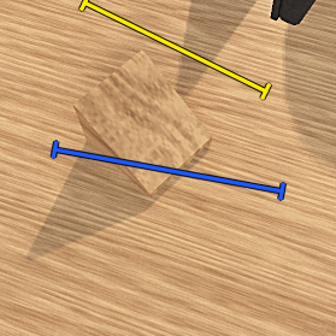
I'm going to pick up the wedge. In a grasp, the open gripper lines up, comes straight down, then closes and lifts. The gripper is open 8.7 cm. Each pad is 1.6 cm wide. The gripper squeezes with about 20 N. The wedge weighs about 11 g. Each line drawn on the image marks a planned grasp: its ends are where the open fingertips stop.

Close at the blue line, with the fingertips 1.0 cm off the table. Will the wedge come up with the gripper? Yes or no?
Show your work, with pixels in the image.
Open fingertips: (54, 149) and (281, 191)
Way in: clear.
The fingers overlap it by 1.2 cm from their tips.
They meet a corner or a slope.
That's too steep for friction to hold.
Answer: No
